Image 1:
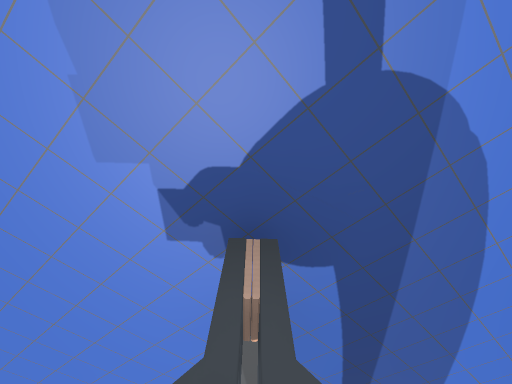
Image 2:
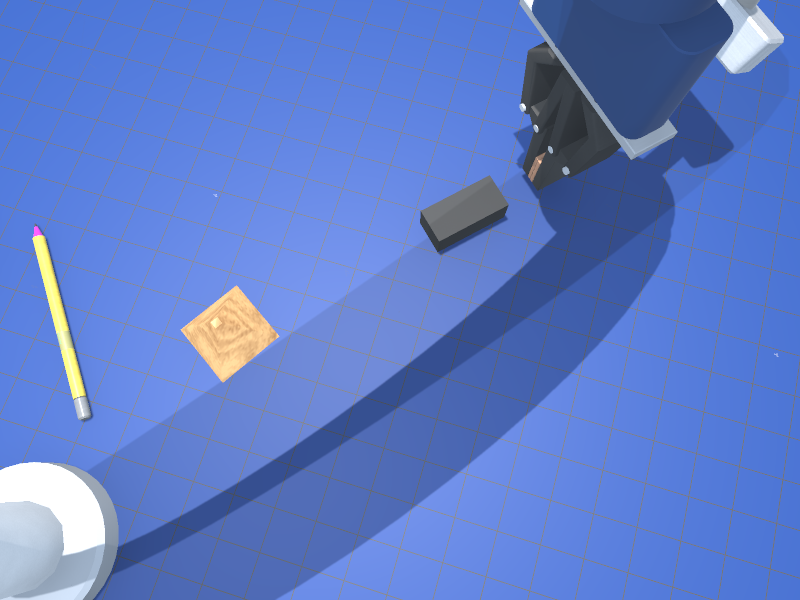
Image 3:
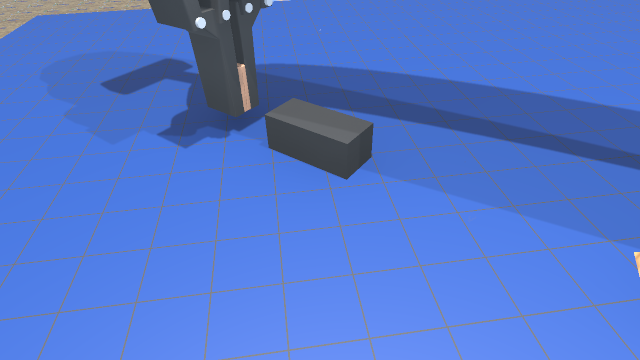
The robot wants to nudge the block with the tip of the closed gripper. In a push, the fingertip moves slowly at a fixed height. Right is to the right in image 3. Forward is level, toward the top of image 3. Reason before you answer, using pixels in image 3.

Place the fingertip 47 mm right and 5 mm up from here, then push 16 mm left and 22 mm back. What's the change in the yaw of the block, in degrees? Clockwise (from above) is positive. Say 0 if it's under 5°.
Center of mass: (318, 136)
Path: (314, 95) to (283, 114)
Looking along the push, its line passes 23 mm right of the center of mass.
Pushing on the right turns it counterclockwise.
Answer: -36
